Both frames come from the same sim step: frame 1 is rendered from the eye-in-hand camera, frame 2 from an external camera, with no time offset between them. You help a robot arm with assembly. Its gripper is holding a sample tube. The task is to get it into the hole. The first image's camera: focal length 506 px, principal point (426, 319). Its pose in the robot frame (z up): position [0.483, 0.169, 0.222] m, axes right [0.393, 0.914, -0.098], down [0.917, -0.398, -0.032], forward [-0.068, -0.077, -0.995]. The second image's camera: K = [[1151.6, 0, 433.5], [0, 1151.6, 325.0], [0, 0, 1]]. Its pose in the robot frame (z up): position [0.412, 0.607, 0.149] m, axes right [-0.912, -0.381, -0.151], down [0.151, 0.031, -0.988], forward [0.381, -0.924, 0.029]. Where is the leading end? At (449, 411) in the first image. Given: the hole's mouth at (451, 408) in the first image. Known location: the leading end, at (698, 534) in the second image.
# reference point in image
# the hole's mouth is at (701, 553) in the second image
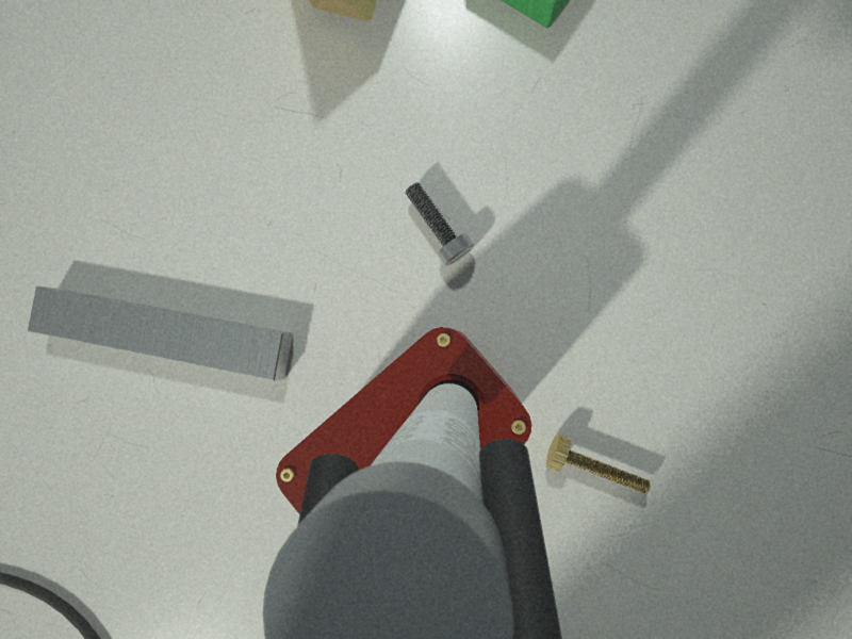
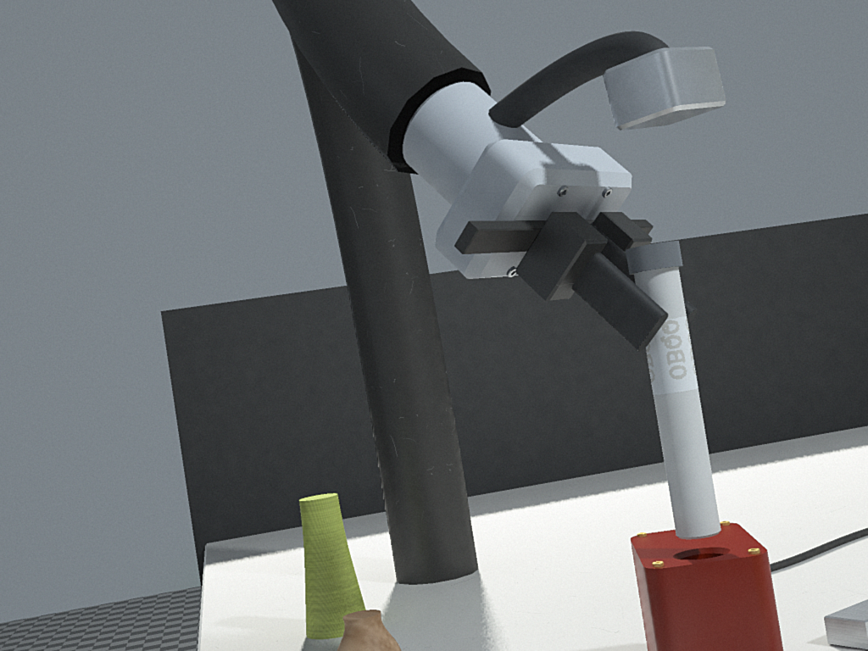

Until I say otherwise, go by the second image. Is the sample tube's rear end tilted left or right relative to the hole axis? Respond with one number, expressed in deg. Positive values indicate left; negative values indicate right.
0
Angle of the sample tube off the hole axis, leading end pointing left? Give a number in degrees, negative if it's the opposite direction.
0
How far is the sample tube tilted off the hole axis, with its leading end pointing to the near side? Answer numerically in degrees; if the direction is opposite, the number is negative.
0
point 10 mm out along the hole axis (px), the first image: (449, 412)
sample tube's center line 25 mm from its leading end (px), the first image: (444, 425)
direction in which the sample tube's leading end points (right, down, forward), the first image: [0.09, 0.03, 1.00]
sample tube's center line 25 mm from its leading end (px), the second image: (688, 471)
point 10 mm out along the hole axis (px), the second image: (697, 528)
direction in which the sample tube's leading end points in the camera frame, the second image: [0.16, 0.99, -0.02]
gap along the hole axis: 7.3 mm
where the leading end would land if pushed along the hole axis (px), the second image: (701, 553)
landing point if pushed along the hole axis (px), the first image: (450, 408)
